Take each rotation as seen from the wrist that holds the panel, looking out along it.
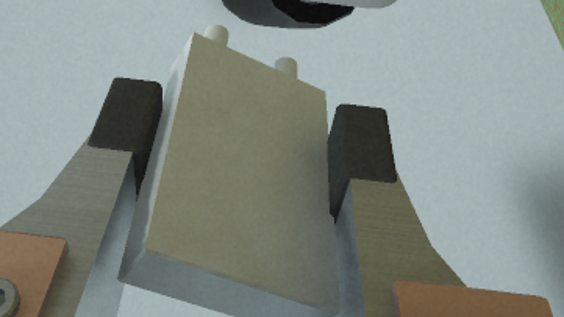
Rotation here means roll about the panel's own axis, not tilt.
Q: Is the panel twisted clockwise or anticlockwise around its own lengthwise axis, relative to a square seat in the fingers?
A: Clockwise
